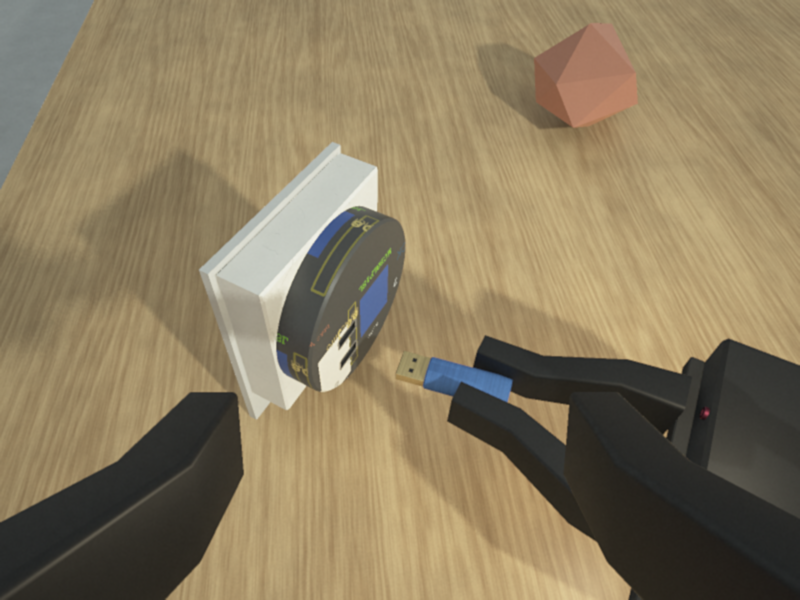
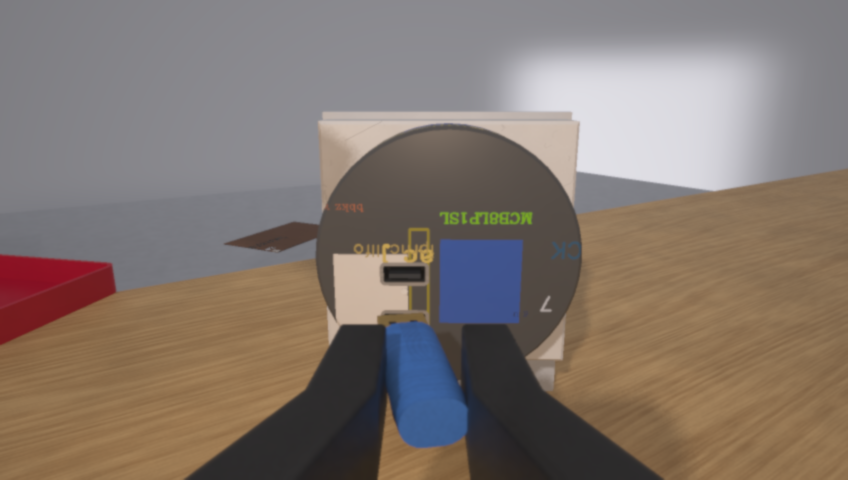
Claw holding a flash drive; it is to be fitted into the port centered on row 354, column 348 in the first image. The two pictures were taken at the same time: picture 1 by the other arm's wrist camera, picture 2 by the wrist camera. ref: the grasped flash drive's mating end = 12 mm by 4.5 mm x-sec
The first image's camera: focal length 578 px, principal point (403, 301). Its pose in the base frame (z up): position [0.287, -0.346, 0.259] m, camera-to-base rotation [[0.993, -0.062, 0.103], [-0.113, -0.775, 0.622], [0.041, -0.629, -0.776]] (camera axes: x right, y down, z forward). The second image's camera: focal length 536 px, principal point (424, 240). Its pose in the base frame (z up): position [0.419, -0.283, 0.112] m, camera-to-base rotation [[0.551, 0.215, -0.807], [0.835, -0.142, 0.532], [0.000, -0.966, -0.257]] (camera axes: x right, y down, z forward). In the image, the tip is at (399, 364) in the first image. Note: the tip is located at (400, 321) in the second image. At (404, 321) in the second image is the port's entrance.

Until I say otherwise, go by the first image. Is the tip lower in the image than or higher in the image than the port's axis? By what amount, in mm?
higher, 5.5 mm
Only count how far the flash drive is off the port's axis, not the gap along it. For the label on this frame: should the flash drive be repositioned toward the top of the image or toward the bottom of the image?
Bottom
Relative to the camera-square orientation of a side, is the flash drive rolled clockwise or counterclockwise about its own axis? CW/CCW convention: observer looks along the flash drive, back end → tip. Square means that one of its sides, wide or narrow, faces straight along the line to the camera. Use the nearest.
clockwise
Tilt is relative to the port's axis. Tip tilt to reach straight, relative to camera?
5° away from the camera.
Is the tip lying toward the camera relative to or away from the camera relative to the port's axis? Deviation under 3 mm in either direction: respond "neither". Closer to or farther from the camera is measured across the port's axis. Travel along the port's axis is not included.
toward
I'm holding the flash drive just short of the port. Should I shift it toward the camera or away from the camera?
I should shift it away from the camera.
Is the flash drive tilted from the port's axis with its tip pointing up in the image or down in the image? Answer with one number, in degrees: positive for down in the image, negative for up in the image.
+10
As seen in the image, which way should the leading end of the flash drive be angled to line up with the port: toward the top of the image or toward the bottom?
top
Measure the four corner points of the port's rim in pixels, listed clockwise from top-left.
(355, 340), (356, 347), (341, 368), (340, 362)
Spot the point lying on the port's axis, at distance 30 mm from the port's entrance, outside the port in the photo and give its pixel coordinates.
(408, 383)
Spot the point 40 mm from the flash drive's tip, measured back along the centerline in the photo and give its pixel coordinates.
(493, 390)
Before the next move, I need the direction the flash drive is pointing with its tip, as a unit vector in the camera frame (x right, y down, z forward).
[-0.96, -0.25, 0.16]
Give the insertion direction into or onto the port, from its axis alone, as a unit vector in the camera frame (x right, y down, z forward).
[-0.88, -0.39, 0.27]
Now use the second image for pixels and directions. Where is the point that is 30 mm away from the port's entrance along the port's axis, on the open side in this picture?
(398, 368)
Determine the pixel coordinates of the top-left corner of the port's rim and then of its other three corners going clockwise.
(384, 313), (425, 313), (425, 329), (384, 329)
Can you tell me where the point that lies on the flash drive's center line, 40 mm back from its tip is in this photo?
(428, 405)
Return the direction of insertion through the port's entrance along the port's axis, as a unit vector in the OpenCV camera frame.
[0.02, -0.26, 0.97]
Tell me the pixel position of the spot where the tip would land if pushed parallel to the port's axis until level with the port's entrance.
(405, 288)
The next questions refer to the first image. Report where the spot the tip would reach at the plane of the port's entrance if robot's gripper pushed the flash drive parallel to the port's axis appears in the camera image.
(347, 340)
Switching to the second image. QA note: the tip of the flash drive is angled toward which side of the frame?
Left
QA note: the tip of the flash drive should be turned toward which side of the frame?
Right
